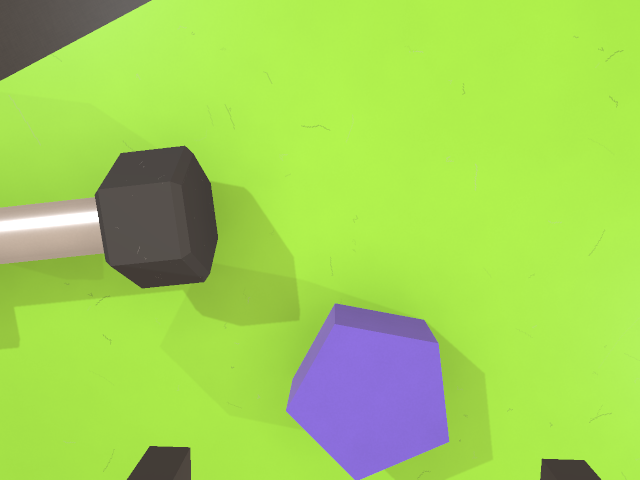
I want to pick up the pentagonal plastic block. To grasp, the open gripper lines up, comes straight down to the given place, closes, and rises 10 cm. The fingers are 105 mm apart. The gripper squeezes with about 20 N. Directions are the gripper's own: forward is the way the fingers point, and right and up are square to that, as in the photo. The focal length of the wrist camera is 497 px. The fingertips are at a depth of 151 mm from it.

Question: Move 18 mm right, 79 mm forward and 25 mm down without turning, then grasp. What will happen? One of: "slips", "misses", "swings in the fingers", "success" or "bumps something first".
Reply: slips

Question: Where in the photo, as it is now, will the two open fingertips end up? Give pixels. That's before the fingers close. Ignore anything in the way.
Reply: [279, 424] and [505, 431]

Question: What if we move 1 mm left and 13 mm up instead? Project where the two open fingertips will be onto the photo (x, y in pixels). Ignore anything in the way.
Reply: [187, 435] and [536, 446]

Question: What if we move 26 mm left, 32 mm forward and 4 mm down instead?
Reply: [147, 430] and [429, 439]

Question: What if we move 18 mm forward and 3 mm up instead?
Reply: [207, 433] and [516, 443]

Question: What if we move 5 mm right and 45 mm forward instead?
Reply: [237, 407] and [505, 415]

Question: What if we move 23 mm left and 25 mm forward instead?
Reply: [148, 430] and [442, 439]
